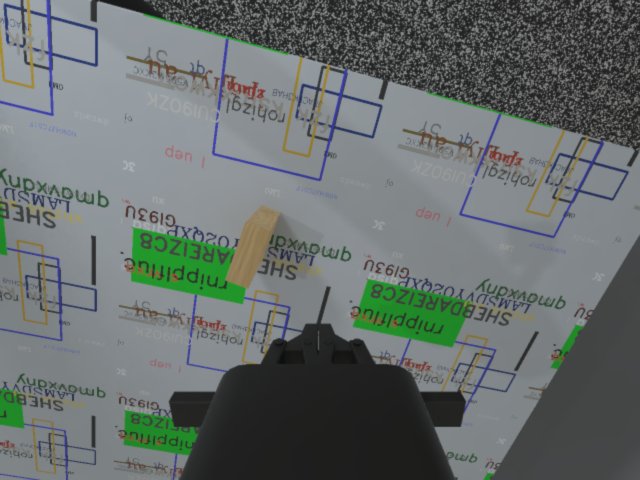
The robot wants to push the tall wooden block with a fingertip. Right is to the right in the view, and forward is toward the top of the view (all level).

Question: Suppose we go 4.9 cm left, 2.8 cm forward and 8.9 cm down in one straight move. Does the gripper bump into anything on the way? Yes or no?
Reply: Yes
